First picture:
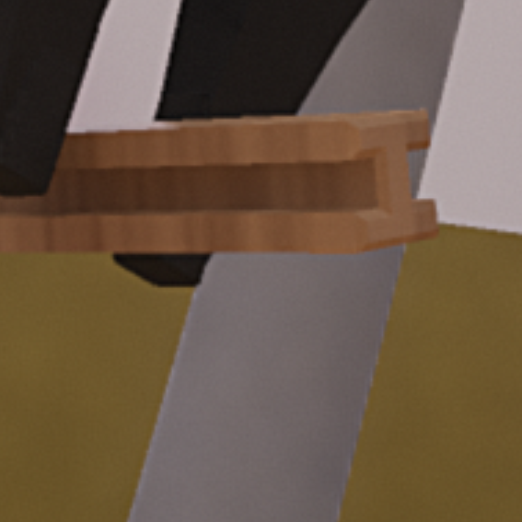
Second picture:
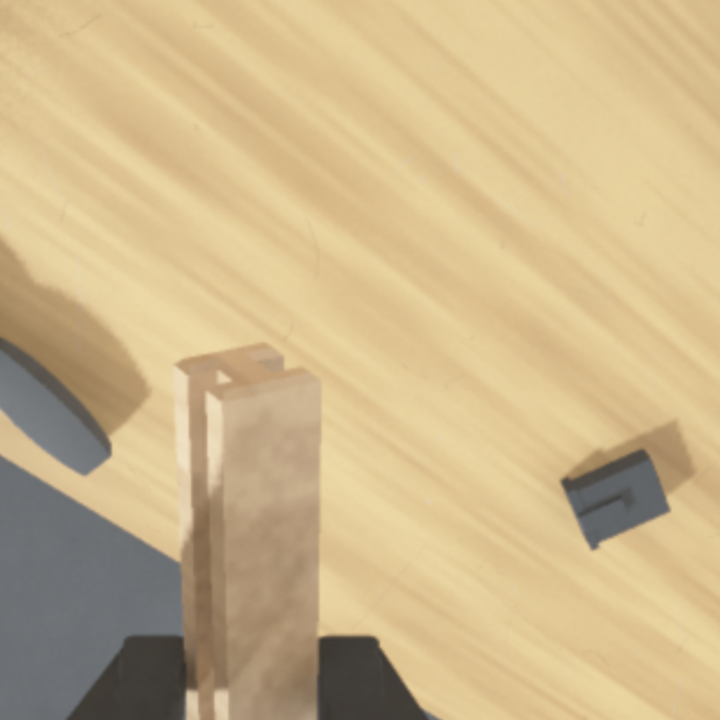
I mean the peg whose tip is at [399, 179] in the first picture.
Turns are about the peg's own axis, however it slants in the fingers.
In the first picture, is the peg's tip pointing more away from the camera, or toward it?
toward

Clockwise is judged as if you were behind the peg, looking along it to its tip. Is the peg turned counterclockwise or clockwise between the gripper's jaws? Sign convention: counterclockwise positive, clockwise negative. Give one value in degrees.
-29

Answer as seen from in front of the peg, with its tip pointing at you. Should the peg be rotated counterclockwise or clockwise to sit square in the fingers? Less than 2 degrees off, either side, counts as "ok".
clockwise
